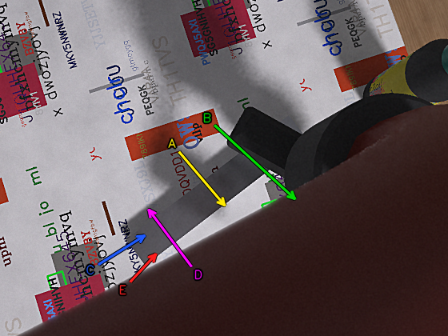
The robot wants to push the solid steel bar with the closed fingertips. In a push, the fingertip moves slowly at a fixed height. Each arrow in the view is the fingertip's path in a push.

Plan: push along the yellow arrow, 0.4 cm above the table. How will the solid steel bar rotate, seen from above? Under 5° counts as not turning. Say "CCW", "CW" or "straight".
CCW
